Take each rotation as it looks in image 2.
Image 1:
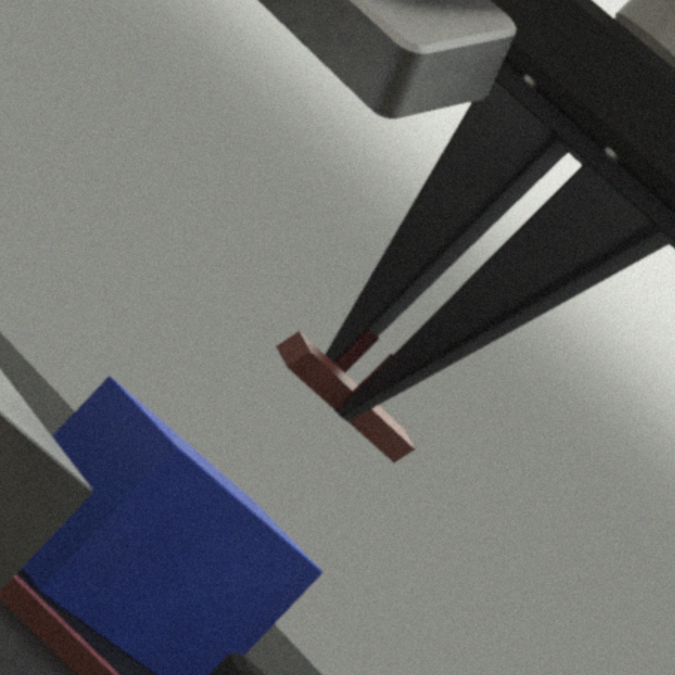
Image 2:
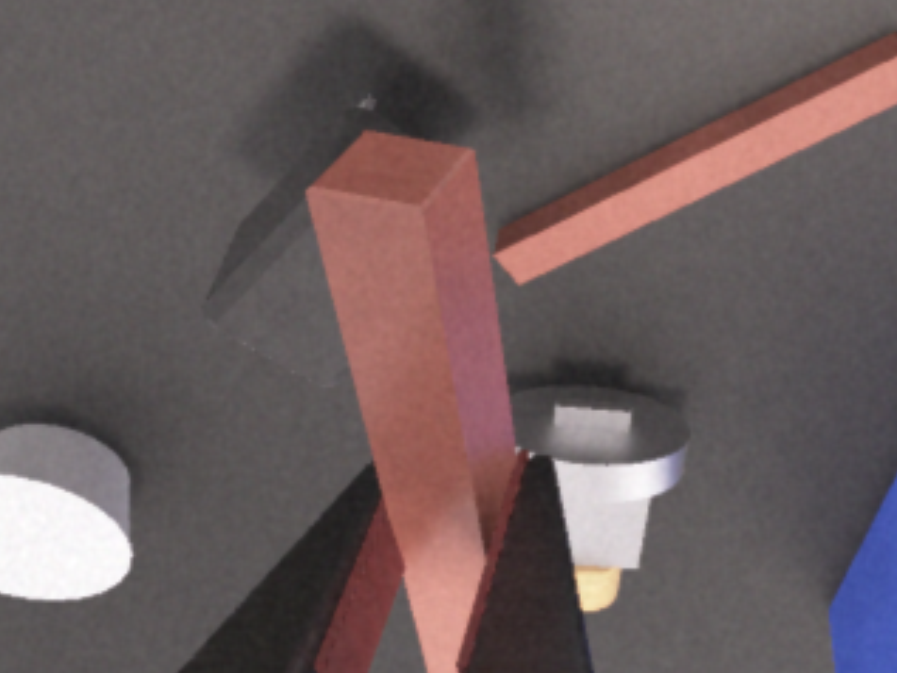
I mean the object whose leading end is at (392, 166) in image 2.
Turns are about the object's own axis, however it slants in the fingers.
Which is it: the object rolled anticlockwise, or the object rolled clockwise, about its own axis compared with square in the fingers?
clockwise
